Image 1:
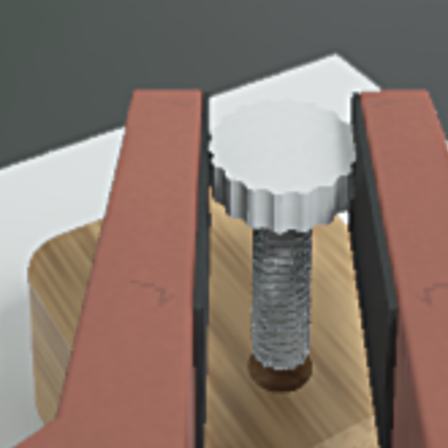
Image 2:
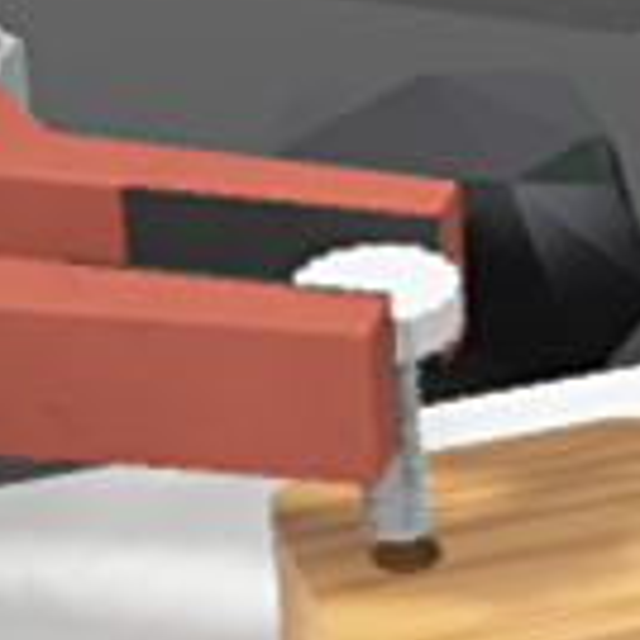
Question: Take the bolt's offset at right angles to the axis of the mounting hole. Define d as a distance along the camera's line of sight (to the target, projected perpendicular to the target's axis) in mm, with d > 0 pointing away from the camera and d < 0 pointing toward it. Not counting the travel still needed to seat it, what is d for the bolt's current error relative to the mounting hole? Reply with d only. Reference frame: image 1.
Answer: -0.6
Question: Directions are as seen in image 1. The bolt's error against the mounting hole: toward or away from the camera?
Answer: Toward
